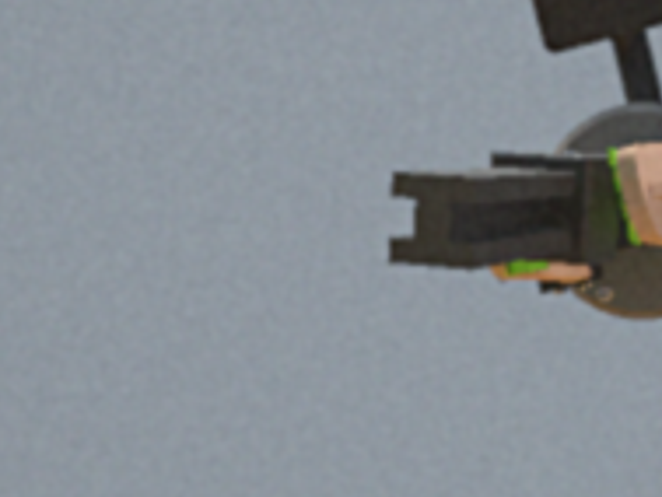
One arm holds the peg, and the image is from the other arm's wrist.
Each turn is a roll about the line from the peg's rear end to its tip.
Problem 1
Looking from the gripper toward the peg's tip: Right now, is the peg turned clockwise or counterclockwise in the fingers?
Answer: counterclockwise
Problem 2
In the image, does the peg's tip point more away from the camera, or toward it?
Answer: toward
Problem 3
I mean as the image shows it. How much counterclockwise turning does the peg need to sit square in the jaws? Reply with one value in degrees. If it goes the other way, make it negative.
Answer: 19
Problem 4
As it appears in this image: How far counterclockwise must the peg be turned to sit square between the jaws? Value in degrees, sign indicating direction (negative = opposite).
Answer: 19
